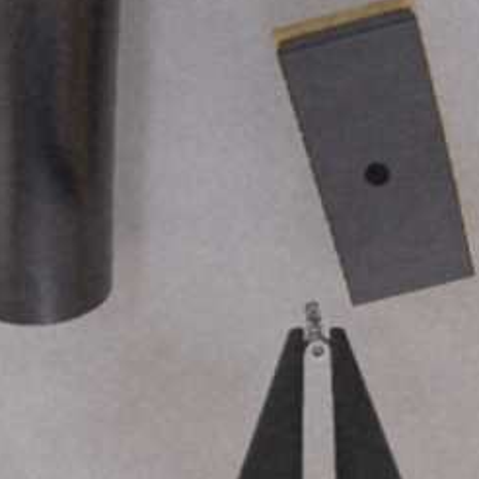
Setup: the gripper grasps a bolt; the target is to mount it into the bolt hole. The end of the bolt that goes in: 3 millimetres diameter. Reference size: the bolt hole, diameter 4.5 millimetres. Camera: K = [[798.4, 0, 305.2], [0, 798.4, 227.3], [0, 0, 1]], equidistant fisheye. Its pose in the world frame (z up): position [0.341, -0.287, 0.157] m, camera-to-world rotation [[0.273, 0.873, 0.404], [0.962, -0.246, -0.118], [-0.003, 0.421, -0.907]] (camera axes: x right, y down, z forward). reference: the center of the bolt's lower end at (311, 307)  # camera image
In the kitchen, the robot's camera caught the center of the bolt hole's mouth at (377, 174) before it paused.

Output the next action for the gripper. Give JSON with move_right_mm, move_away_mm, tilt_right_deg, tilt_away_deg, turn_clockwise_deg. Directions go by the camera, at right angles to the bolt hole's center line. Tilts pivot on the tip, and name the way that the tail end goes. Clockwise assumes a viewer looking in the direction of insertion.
{"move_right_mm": 14.8, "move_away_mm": -25.0, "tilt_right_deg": -4, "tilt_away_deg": 2, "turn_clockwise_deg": 0}
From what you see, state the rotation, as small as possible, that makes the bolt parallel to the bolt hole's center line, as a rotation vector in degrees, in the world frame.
[4, 1, 0]
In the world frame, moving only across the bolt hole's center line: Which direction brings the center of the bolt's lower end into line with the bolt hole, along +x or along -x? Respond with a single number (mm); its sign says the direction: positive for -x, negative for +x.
22.1
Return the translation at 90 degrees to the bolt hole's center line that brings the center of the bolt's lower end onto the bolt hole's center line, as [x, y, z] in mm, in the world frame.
[-22.1, 18.9, 0.0]
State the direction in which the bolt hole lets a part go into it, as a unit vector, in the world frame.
[0.00, 0.00, -1.00]
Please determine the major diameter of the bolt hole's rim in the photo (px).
24 px
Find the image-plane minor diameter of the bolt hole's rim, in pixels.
22 px
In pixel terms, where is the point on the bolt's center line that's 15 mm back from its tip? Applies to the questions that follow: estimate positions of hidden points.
(317, 346)
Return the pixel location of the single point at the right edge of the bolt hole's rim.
(389, 173)
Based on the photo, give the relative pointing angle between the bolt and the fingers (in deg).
3.6°
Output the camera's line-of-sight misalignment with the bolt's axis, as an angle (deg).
28.4°
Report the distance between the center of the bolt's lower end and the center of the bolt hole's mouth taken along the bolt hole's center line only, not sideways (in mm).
3.7 mm
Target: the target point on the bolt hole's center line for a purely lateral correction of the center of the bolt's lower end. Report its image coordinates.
(379, 181)
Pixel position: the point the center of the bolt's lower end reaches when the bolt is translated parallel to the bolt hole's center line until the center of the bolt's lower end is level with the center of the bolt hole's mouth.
(311, 298)
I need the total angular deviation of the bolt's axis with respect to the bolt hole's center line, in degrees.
4.2°
